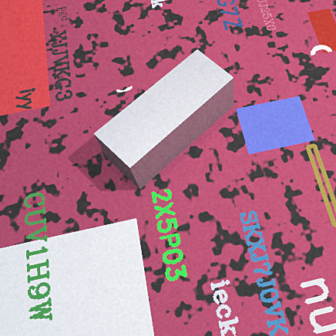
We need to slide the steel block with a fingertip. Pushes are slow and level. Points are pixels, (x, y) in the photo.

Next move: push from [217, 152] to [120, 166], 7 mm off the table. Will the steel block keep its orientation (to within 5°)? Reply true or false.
false
